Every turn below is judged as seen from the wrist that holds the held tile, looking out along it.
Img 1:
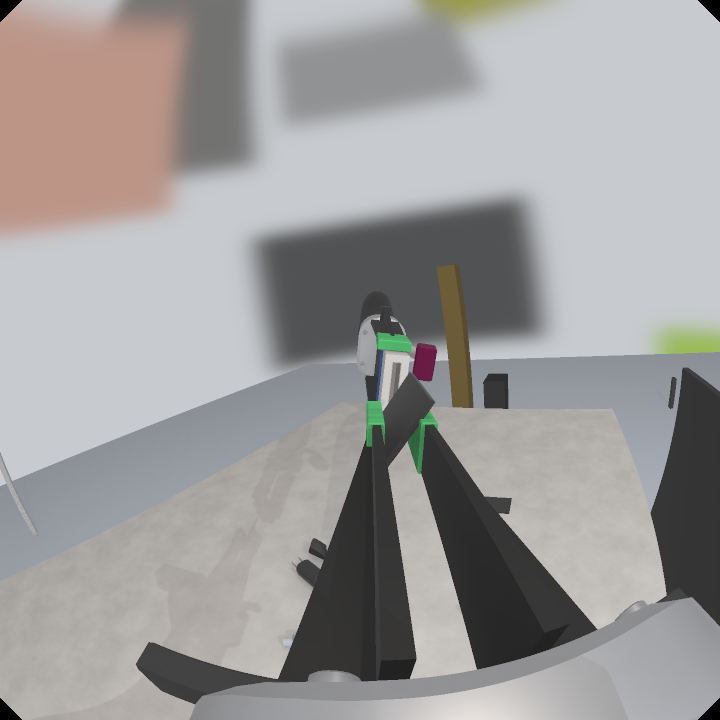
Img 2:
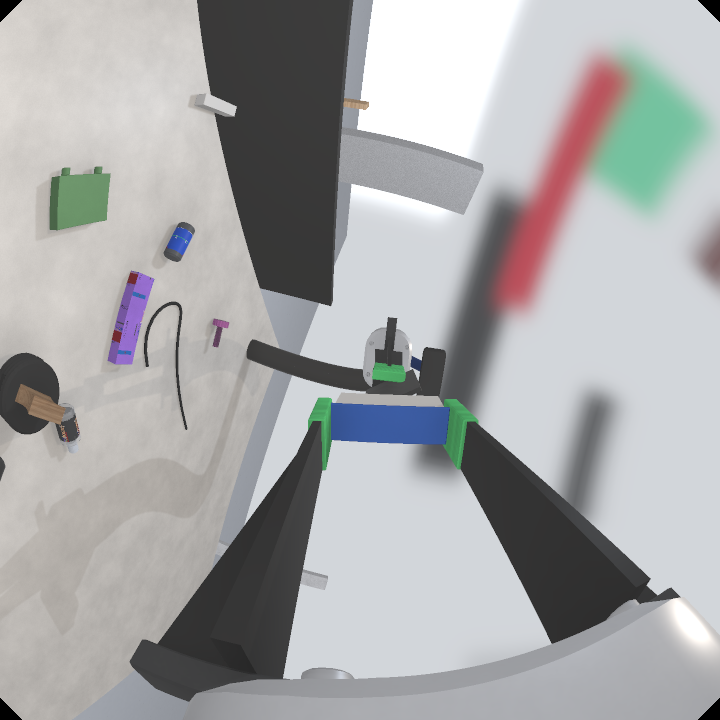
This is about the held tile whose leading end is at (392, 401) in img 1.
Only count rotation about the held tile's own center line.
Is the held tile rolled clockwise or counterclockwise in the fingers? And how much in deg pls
32 degrees clockwise
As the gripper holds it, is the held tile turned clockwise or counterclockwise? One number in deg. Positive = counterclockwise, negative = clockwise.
-32
